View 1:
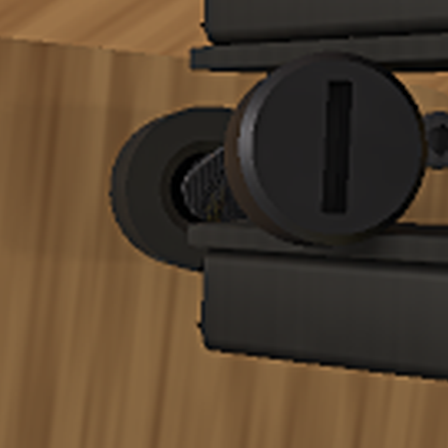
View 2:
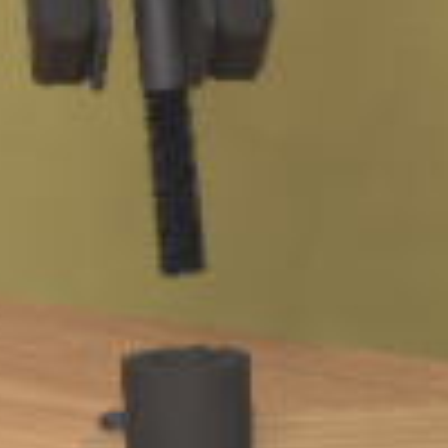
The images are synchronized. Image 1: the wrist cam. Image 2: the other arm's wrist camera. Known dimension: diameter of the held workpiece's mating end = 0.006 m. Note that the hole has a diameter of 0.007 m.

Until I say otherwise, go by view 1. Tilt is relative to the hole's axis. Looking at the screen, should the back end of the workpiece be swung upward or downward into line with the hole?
downward

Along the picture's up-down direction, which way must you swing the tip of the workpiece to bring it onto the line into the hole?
Upward

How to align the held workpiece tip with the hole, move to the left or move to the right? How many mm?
right, 1.2 mm

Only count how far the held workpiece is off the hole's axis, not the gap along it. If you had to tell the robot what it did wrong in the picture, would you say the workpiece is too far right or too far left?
I'd say it's too far left.

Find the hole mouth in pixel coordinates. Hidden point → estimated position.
(209, 189)

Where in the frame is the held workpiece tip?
(216, 188)

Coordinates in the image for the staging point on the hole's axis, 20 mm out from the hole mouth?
(251, 188)

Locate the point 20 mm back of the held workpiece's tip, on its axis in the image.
(262, 173)

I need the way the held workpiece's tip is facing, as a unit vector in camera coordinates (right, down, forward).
[0.00, 0.10, 0.99]

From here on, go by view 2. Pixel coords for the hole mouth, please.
(185, 358)

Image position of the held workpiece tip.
(183, 272)

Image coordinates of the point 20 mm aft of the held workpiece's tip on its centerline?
(167, 101)

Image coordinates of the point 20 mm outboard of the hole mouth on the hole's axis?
(178, 190)

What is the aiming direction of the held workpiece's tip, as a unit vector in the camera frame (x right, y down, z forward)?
[0.11, 0.97, 0.23]

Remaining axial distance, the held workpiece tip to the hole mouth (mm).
10.5 mm

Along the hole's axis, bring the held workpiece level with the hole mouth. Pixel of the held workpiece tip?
(186, 360)

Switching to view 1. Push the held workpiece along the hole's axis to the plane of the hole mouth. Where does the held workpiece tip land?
(196, 189)
